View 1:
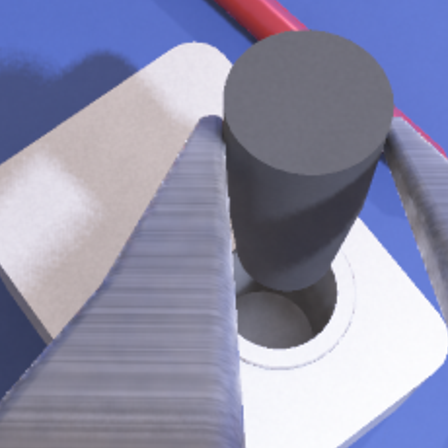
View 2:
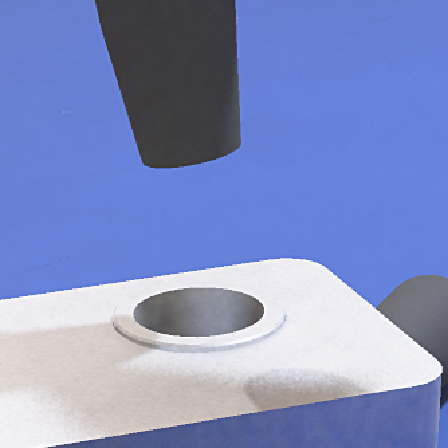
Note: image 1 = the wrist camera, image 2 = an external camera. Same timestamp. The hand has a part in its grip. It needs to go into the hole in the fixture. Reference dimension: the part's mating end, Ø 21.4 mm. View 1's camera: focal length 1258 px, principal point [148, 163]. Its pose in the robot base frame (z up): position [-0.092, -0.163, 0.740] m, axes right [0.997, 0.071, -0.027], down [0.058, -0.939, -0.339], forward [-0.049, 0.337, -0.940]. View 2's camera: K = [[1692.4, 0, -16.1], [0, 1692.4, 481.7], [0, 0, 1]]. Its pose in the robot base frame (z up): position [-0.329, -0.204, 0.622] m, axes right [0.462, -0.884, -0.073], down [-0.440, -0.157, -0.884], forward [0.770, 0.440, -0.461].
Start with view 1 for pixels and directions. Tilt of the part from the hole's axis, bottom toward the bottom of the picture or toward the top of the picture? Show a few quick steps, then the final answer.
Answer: Bottom at [285, 245]
30 mm back along its center line: [299, 156]
If it were straight, that would be at [301, 186]
The difference has a component of 30.8 px toward the top of the picture
At about 6.61 px/mm, that's 30.8 / 6.61 = 4.7 mm
Its top leans asin(4.7 / 30) = 9° that way, so its bottom points toward the bottom of the picture
Final answer: down
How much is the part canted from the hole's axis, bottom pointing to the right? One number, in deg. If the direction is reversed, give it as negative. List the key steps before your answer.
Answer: Bottom at [285, 245]
30 mm back along its center line: [299, 156]
If it were straight, that would be at [301, 186]
The difference has a component of 0.6 px to the left
At about 7.02 px/mm, that's 0.6 / 7.02 = 0.1 mm
Its top leans asin(0.1 / 30) = 0° that way
Final answer: 0
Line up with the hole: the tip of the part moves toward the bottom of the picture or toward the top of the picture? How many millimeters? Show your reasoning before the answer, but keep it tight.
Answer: Bottom at [285, 245], hole at [277, 290]
Gap along the axis ≈ 27.9 mm
Pushed straight in, it lands at [273, 287]
Its miss has a component of 2.9 px toward the top of the picture
Scale that way ≈ 5.26 px/mm
Offset = 2.9 / 5.26 = 0.6 mm
Final answer: 0.6 mm down
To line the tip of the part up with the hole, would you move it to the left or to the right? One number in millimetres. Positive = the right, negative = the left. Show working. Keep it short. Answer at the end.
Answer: Bottom at [285, 245], hole at [277, 290]
Gap along the axis ≈ 27.9 mm
Pushed straight in, it lands at [273, 287]
Its miss has a component of 3.4 px to the left
Scale that way ≈ 5.41 px/mm
Offset = 3.4 / 5.41 = 0.6 mm
Final answer: 0.6
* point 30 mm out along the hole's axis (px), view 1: [290, 245]
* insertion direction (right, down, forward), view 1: [0.03, 0.34, 0.94]
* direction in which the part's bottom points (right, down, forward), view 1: [0.03, 0.48, 0.88]
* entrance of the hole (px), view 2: [198, 311]
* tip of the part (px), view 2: [191, 152]
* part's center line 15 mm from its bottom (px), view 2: [175, 61]
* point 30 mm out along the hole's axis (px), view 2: [195, 139]
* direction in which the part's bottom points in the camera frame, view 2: [0.22, 0.89, 0.40]
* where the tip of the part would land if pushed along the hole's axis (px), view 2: [194, 312]
